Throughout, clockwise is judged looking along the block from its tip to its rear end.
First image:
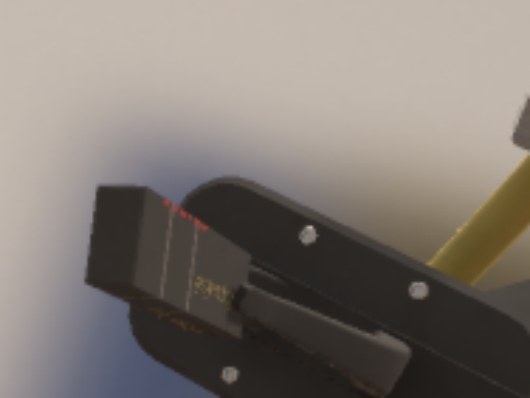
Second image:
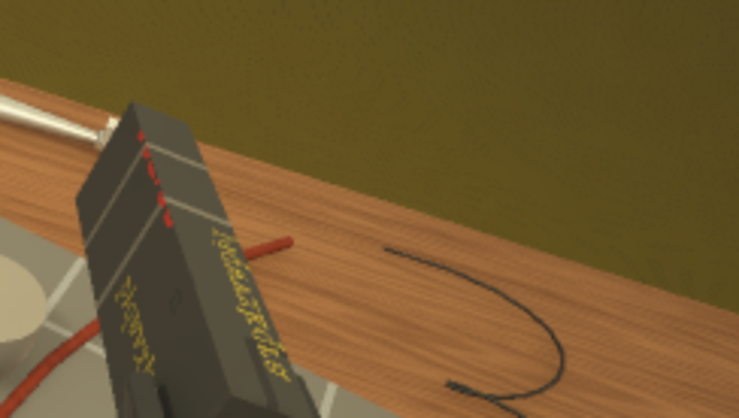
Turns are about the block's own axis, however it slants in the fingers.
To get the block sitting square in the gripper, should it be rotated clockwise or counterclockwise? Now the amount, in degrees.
clockwise, 24 deg
